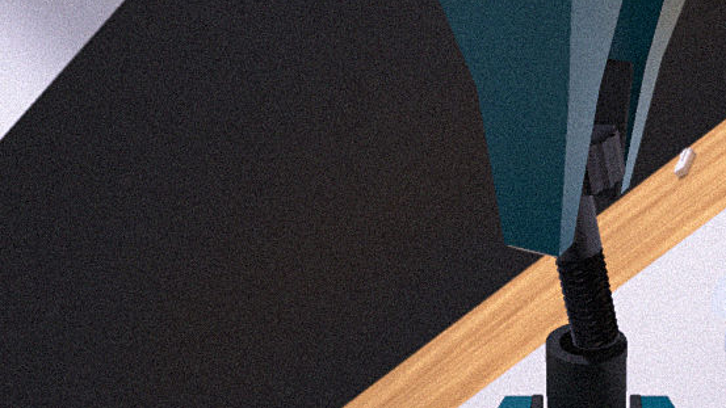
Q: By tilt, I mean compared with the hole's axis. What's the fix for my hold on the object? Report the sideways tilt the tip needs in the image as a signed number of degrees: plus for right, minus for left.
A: -11°

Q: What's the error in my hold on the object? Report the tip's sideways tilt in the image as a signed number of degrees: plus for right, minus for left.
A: 11°

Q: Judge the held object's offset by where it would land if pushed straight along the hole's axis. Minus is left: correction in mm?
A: -2 mm

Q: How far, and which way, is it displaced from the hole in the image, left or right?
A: 2 mm right
